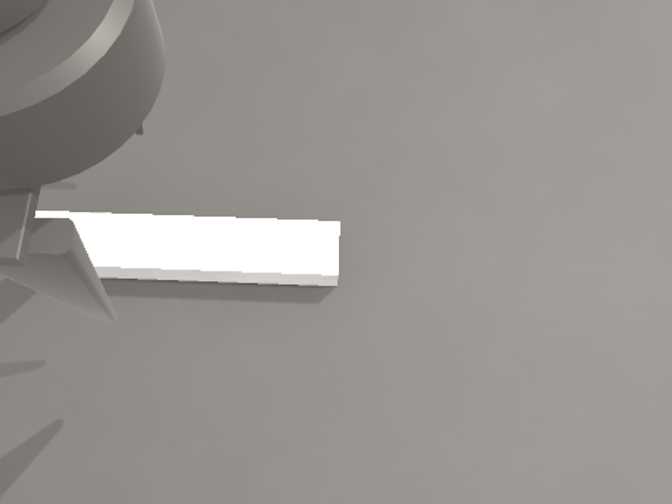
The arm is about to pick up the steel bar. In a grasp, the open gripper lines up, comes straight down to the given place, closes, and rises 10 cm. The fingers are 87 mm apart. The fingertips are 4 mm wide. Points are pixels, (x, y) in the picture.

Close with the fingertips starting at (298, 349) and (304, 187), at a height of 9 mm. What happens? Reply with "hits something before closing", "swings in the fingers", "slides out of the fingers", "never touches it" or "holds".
swings in the fingers
